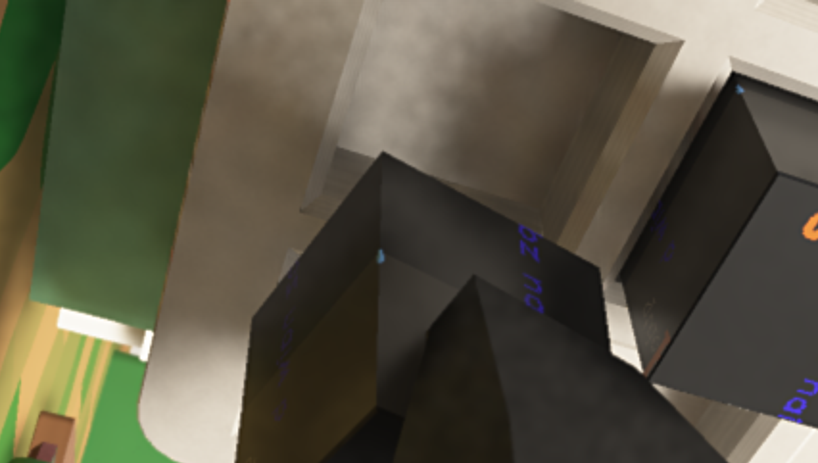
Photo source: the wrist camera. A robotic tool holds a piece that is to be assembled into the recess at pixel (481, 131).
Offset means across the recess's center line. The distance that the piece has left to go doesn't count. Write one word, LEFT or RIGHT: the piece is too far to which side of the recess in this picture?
LEFT

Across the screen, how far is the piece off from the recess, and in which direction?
7 mm to the left

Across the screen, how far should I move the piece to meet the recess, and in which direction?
7 mm to the right

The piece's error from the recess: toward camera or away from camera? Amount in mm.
Away from camera, 12 mm.

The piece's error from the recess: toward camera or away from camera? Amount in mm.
Away from camera, 12 mm.

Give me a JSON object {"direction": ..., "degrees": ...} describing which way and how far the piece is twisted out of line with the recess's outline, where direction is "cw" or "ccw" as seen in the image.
{"direction": "cw", "degrees": 14.8}

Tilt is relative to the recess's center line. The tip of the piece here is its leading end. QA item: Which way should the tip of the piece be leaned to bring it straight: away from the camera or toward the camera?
The tip should be leaned 9.3° away from the camera.
